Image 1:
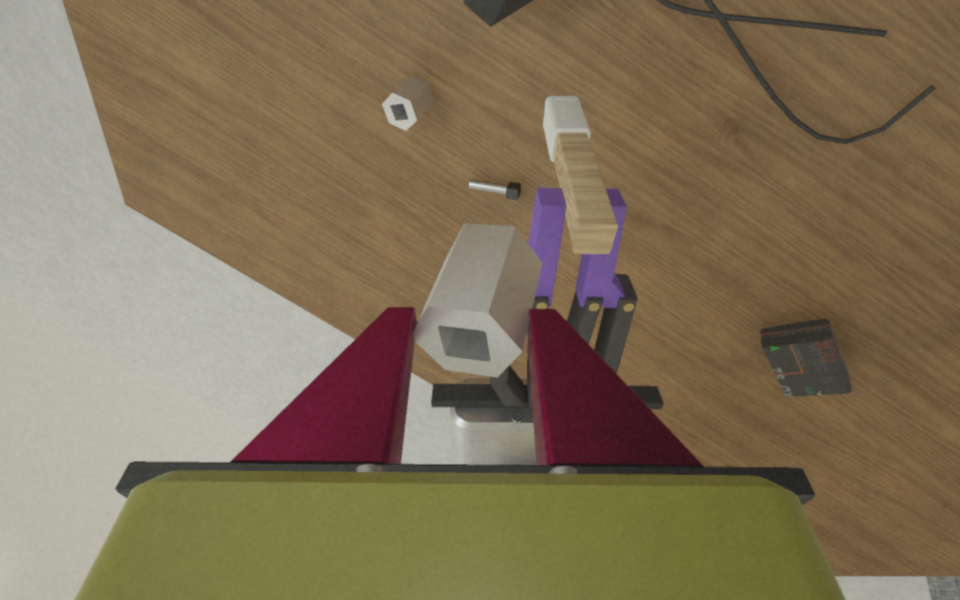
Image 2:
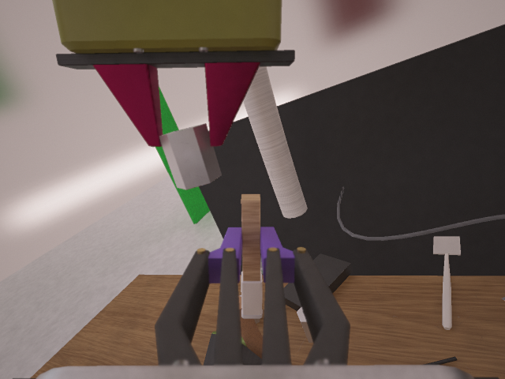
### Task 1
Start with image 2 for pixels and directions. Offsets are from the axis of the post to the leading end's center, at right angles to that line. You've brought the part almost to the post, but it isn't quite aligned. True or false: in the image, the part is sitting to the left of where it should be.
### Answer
True
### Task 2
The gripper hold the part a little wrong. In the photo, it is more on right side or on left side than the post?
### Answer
Left side
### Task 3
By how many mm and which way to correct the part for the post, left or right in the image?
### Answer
33.9 mm right
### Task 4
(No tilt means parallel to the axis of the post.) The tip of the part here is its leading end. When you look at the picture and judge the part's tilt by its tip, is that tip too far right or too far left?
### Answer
The tip is too far right.
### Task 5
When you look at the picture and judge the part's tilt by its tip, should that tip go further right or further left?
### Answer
The tip should go further left.
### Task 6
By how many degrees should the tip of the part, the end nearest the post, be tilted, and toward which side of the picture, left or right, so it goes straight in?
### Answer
14° to the left
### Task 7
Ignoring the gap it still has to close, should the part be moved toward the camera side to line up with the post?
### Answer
Yes
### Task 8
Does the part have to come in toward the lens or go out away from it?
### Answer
in
